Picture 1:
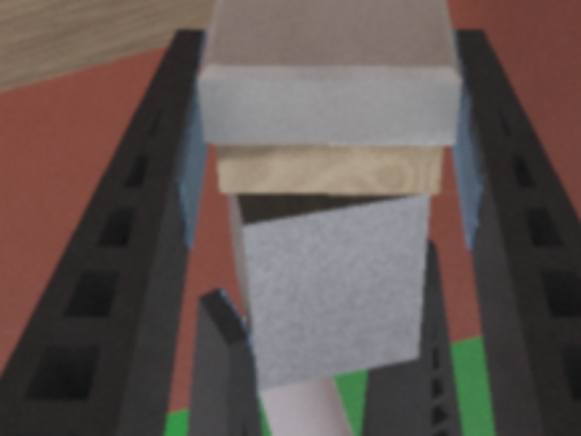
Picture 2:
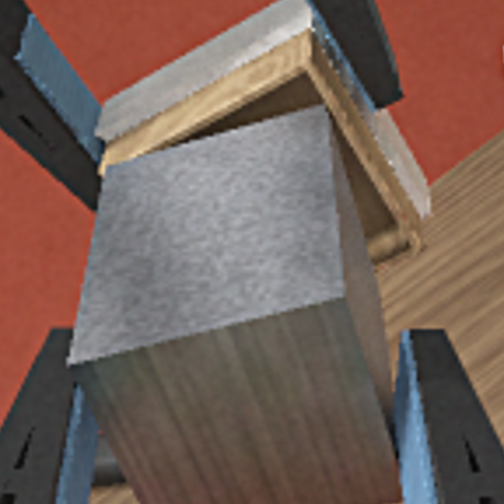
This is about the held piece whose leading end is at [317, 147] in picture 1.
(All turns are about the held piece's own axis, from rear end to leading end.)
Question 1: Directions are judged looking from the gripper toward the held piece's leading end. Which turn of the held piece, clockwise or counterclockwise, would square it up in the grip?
Clockwise
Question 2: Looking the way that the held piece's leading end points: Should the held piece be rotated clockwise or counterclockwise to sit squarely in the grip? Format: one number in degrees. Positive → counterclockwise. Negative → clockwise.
-17.5
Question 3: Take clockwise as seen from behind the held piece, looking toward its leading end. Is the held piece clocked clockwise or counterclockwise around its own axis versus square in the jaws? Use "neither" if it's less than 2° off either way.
Counterclockwise
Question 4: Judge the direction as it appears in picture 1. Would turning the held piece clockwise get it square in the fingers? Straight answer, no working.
No
